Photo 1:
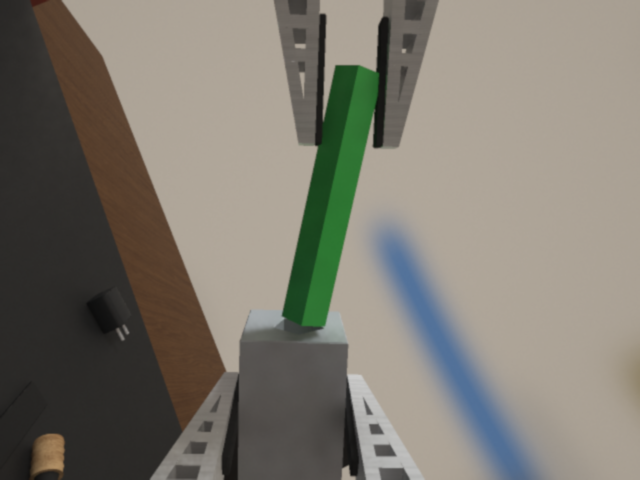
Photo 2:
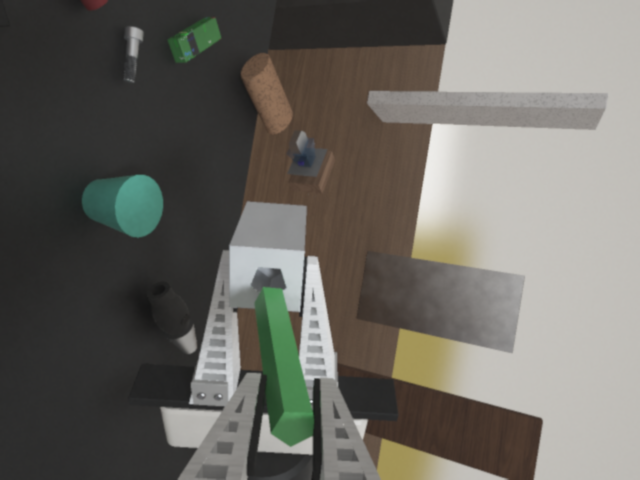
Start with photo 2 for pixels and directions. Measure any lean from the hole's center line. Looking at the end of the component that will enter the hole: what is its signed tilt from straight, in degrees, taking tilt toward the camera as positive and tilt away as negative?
-3°

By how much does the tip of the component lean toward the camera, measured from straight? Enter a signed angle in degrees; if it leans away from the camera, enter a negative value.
-3°

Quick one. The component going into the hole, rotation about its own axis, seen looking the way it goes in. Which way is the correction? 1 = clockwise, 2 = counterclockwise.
2

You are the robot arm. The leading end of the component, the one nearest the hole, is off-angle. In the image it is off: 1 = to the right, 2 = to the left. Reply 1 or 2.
2

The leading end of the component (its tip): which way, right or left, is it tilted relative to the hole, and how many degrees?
Left, 10°

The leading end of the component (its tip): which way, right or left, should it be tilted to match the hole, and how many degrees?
Right, 10°

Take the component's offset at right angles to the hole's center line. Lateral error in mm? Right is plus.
2 mm

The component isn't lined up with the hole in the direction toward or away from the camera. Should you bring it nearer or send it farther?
Nearer

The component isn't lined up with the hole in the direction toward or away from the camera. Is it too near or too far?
Too far

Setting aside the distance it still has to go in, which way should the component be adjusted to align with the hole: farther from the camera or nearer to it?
Nearer
